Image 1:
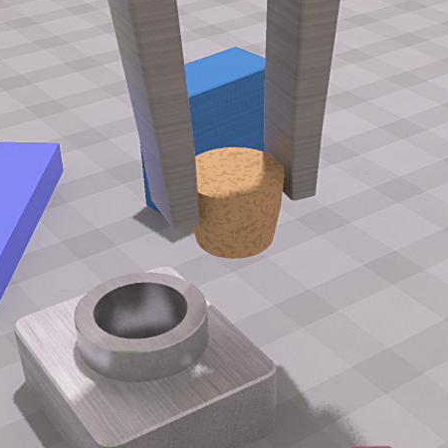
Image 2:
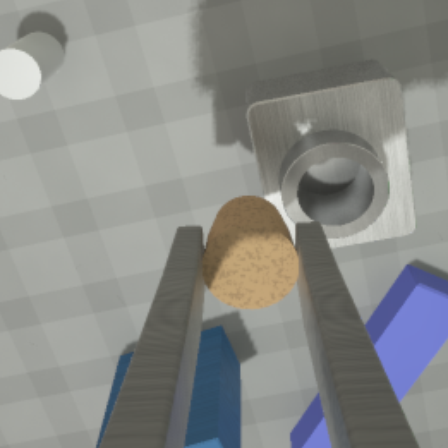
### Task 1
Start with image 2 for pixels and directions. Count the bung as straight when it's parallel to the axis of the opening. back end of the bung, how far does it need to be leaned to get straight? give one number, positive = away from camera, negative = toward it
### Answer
+2°

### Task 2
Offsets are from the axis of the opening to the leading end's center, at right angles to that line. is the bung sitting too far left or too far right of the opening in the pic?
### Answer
too far left

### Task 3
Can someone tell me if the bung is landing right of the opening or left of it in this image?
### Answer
It's landing left of it.
